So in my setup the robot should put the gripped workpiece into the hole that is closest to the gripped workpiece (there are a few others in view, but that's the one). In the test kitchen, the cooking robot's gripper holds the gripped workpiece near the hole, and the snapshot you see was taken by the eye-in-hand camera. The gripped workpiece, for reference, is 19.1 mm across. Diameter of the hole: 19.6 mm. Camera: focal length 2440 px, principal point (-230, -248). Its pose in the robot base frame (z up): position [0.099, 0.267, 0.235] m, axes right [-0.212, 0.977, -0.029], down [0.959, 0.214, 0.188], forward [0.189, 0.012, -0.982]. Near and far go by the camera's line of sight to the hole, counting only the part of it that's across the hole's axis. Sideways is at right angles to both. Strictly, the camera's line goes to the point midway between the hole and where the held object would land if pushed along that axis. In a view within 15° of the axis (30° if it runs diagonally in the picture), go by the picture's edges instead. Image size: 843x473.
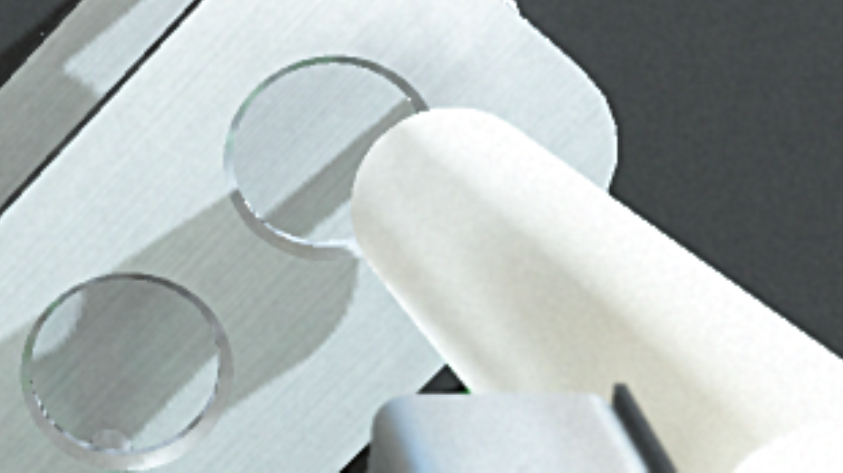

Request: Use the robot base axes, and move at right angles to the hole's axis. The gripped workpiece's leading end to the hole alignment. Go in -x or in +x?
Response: +x
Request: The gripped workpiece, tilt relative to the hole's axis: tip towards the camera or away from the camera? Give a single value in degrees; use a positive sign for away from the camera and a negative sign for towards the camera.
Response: 9
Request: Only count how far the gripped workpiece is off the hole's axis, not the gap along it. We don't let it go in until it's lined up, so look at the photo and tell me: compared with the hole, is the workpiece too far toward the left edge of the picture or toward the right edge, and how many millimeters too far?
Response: Toward the right edge, 7 mm
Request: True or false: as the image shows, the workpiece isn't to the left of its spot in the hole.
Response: True
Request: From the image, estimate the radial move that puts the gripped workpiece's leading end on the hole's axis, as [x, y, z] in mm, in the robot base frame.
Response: [2.5, -8.0, 0.0]
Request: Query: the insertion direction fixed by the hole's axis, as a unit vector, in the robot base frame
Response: [0.00, 0.00, -1.00]
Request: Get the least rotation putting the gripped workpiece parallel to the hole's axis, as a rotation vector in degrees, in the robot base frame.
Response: [-4, 9, 0]
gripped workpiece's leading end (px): (452, 208)
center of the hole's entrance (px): (331, 159)
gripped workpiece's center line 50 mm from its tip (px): (597, 344)
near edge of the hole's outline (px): (283, 80)
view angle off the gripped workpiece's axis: 16°
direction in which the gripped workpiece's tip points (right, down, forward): [0.06, -0.02, 1.00]
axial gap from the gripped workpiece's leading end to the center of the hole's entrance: 15 mm
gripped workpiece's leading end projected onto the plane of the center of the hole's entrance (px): (415, 153)
